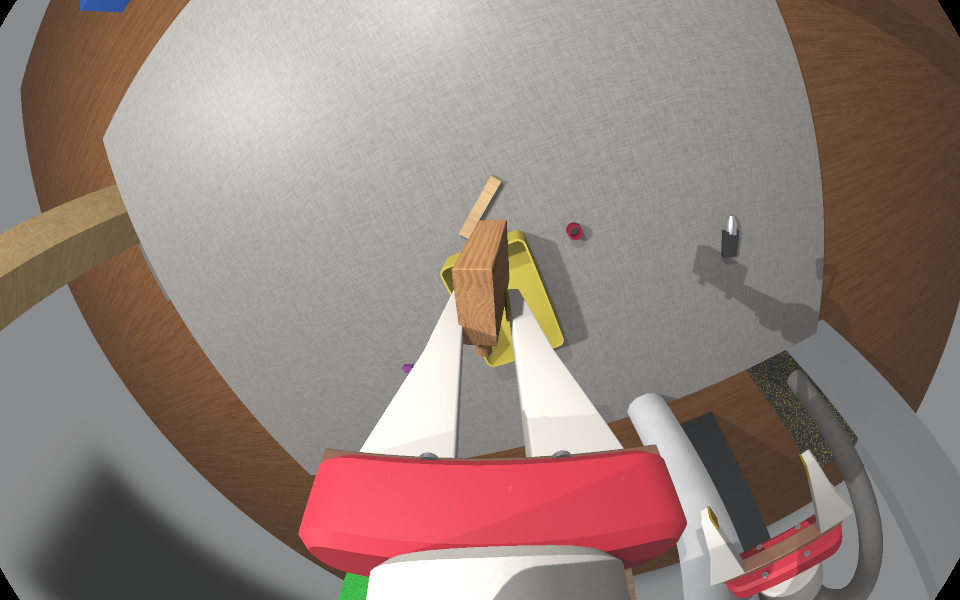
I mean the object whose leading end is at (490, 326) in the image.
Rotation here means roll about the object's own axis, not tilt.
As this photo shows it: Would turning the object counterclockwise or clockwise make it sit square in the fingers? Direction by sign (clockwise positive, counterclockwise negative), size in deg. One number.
-10

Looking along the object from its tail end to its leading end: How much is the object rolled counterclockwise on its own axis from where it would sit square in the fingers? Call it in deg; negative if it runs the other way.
-10

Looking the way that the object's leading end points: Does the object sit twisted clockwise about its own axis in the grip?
yes

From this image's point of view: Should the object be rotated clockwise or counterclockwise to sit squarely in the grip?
counterclockwise
